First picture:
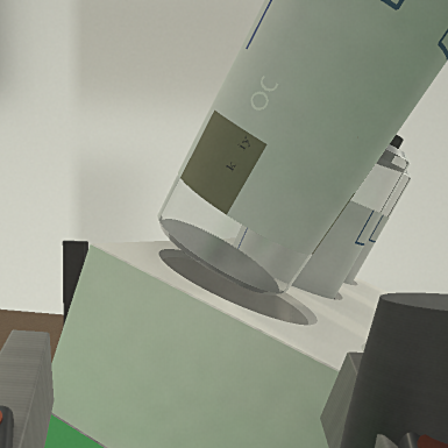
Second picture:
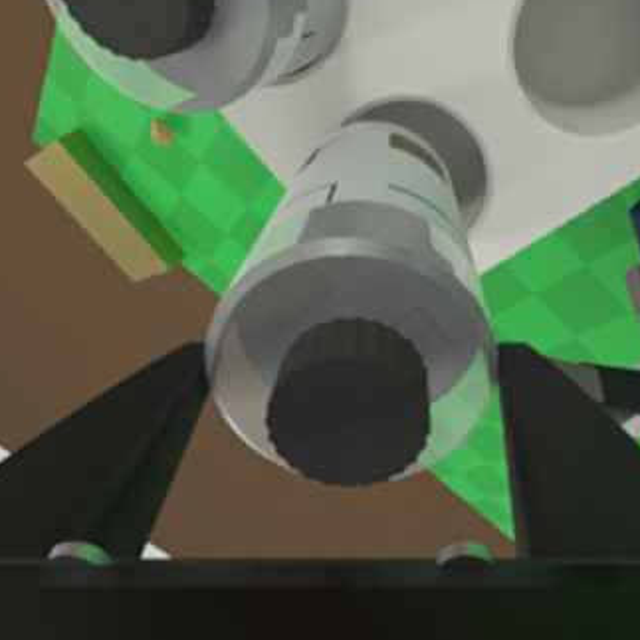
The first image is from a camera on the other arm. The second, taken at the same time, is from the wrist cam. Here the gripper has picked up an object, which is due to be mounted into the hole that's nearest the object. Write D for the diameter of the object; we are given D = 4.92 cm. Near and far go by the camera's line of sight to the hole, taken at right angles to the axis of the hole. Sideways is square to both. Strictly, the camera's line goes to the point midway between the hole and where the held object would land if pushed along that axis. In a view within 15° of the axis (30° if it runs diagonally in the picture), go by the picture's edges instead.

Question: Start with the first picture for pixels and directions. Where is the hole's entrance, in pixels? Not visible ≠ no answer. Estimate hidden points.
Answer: [238, 284]

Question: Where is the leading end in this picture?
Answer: [220, 255]

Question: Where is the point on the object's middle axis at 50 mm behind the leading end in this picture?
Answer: [314, 97]

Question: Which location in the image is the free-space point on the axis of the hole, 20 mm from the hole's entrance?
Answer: [266, 224]

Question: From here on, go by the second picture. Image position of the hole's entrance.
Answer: [408, 185]

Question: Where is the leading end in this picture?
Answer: [376, 201]

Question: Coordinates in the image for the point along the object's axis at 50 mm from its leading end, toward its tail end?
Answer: [369, 259]

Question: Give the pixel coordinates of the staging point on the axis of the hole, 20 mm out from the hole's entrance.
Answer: [400, 206]

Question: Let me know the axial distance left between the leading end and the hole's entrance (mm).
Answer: 5.3 mm

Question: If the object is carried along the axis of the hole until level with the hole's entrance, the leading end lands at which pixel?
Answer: [379, 195]

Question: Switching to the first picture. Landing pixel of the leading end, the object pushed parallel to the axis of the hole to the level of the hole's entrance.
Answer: [214, 270]

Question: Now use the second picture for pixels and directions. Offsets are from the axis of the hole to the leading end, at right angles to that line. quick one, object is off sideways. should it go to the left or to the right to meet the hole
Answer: to the right

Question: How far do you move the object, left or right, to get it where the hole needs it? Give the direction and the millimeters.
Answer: 7.4 mm right

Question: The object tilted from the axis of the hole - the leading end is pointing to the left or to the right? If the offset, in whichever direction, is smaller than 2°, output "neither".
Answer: Left

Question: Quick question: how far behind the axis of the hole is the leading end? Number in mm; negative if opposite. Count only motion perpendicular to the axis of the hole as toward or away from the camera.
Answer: 7.6

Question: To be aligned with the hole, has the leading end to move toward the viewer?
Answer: Yes

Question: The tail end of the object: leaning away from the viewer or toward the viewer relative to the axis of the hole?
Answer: Toward
